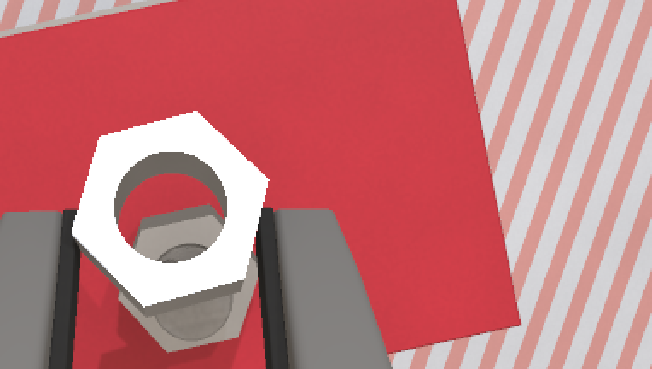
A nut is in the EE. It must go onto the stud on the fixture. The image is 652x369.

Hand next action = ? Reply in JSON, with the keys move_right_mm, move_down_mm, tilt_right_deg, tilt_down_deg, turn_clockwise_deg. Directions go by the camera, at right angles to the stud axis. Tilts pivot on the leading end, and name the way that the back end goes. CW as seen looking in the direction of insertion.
{"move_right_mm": 3.3, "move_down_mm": 16.4, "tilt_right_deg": 1, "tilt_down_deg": 22, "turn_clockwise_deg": 0}
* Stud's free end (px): [192, 301]
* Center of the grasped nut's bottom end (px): [171, 224]
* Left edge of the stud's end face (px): [151, 302]
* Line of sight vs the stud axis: 14 degrees
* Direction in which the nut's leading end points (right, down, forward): [0.00, 0.33, 0.94]
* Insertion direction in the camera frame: [-0.03, -0.04, 1.00]
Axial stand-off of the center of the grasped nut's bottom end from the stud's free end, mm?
Hard to tell when looking along the axis: roughly 19 to 37 mm. A look from the side would help.
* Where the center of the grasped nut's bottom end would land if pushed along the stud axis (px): [168, 187]
